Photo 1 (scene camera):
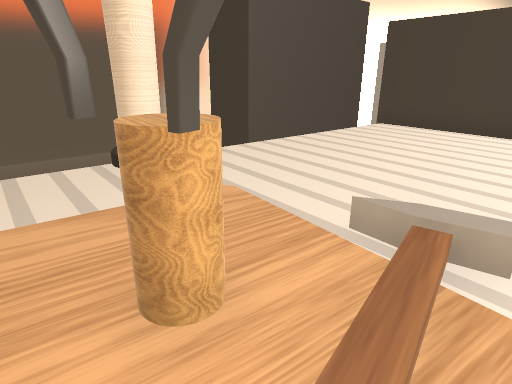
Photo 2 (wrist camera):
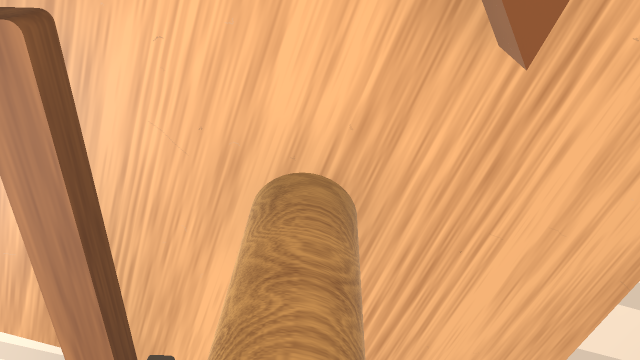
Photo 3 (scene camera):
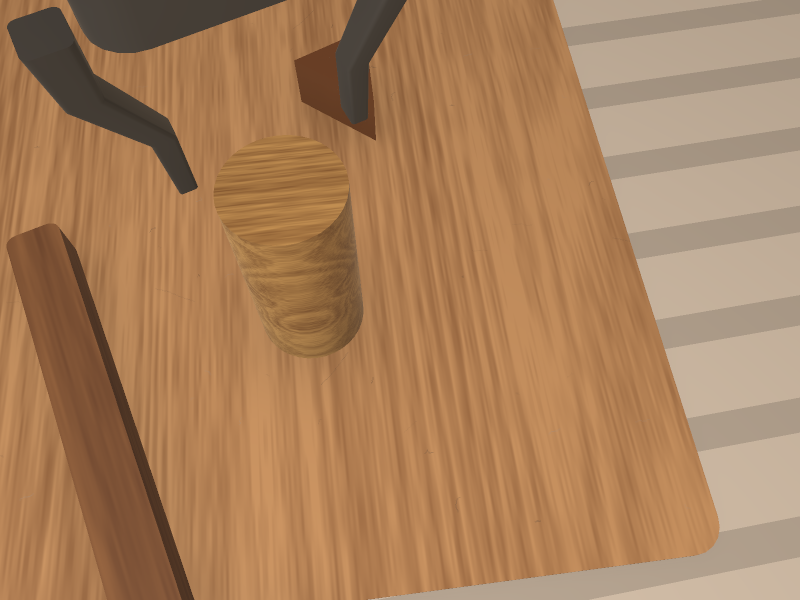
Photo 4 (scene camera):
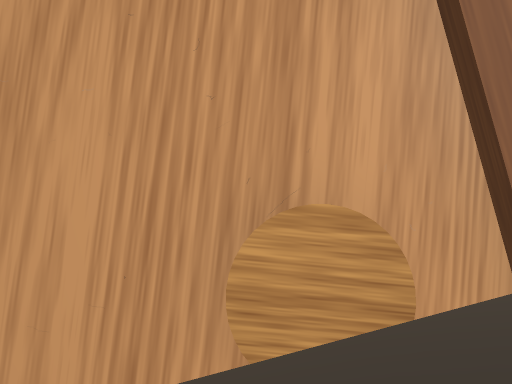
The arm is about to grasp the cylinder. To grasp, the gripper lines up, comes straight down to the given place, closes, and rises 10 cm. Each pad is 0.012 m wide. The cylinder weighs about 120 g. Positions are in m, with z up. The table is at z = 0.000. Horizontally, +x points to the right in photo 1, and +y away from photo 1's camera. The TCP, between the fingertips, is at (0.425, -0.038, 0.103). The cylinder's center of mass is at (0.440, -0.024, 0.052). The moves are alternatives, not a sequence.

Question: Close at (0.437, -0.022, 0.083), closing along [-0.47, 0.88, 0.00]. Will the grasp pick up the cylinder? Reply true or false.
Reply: true

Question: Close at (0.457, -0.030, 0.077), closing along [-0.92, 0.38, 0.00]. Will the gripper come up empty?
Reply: Yes

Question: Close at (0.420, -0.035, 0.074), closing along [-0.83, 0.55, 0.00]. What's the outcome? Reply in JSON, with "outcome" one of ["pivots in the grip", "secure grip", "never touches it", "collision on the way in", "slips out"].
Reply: {"outcome": "slips out"}
